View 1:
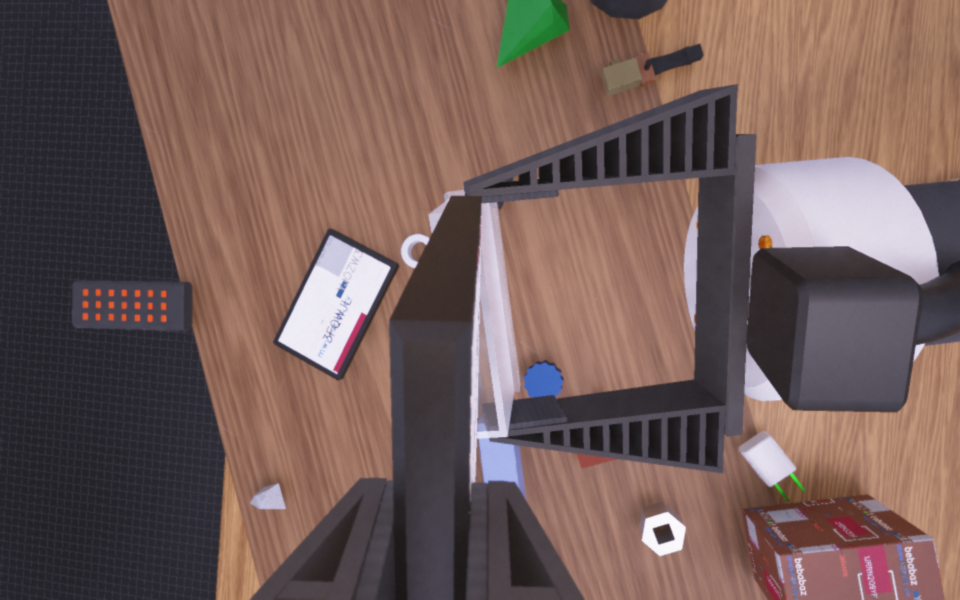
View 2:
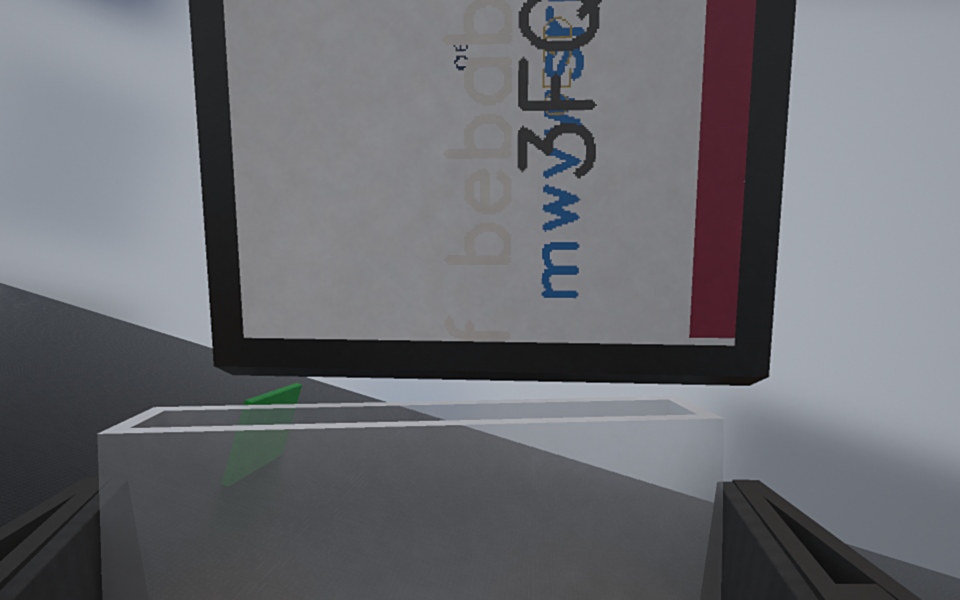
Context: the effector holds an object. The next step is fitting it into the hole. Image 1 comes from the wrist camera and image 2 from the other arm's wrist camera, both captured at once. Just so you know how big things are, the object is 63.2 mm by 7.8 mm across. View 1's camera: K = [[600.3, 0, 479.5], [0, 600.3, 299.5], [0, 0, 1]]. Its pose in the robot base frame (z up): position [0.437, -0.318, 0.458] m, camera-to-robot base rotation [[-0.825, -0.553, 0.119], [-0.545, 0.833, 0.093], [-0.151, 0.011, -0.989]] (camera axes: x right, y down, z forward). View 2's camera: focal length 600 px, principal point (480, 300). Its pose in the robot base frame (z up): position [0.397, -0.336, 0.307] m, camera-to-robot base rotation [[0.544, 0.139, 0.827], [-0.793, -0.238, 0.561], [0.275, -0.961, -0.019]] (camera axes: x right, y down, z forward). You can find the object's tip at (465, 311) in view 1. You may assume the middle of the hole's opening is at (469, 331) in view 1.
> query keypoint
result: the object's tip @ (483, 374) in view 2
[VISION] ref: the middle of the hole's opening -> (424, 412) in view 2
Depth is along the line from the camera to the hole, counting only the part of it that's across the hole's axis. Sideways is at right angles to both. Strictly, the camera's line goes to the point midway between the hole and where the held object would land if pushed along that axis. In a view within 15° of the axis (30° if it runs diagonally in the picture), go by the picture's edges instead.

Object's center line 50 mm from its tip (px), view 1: (456, 389)
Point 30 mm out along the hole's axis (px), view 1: (452, 374)
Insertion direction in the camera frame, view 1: [0.12, -0.29, 0.95]
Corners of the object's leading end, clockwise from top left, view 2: (232, 375), (251, 365), (734, 374), (749, 386)
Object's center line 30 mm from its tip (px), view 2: (483, 117)
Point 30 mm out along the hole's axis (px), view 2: (421, 161)
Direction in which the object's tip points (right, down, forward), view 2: [0.00, 0.99, 0.15]
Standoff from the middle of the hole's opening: 4.5 mm
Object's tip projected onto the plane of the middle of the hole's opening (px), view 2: (484, 411)
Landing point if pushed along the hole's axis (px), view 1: (467, 306)
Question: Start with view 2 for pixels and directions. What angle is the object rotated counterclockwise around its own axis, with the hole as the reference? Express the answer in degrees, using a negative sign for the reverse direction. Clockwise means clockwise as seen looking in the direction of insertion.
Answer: -9
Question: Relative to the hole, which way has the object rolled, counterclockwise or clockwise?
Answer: Clockwise
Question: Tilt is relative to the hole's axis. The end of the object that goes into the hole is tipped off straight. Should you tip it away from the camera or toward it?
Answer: toward
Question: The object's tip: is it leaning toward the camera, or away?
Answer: away
